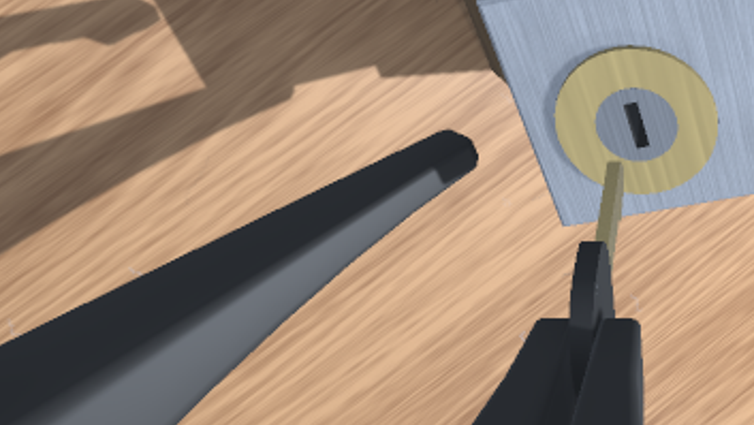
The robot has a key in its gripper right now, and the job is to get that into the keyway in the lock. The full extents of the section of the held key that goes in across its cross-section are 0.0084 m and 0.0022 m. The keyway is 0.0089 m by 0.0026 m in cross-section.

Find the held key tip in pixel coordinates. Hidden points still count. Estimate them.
[617, 172]

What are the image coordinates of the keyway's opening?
[636, 125]

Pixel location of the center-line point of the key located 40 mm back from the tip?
[594, 325]

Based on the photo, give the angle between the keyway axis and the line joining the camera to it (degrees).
30.5°

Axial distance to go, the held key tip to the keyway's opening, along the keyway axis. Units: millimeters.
8.8 mm

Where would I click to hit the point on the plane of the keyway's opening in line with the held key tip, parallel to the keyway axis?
[621, 145]

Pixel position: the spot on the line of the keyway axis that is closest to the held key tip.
[633, 152]

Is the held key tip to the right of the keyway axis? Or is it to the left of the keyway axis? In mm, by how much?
left, 2.1 mm

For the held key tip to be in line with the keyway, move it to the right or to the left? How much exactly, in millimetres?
right, 2.1 mm

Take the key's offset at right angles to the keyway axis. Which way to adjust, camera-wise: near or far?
Near.

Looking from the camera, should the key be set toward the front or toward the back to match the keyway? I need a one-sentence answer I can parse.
It should be set toward the front.

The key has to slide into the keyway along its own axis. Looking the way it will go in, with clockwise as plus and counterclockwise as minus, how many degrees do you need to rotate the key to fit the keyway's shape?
-11.6°

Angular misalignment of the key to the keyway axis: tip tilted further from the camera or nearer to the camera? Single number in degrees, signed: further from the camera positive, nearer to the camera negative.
-0.1
